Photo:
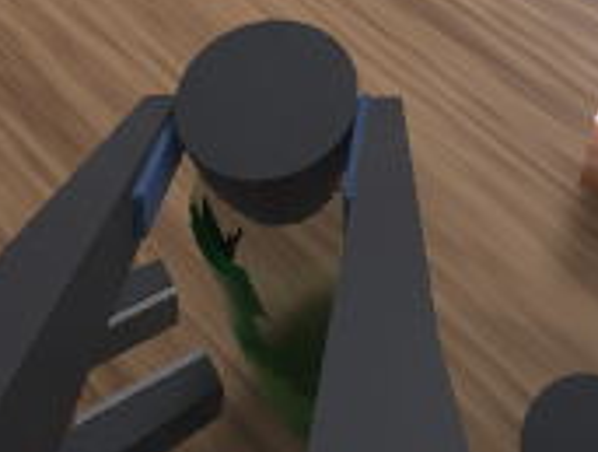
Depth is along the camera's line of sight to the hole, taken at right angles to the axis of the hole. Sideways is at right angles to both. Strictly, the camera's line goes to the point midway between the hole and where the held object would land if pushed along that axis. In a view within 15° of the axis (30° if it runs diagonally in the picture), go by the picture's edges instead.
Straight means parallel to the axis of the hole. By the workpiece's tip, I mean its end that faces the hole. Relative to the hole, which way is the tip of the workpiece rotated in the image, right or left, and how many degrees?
Left, 2 degrees

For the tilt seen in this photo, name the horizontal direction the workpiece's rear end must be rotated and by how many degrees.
Left, 2°

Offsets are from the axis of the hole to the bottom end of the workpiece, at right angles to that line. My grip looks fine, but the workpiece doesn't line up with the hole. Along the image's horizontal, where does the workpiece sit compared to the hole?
To the right of it.

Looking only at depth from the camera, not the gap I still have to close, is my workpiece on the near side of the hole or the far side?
It's on the far side.

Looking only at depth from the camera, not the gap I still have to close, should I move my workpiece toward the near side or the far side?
Toward the near side.

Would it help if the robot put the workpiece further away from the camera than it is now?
No
